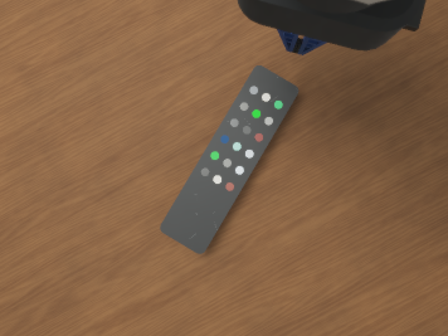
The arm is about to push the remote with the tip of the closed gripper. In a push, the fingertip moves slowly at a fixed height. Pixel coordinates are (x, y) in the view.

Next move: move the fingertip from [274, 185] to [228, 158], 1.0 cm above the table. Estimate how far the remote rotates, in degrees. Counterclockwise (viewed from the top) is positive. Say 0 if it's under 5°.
0
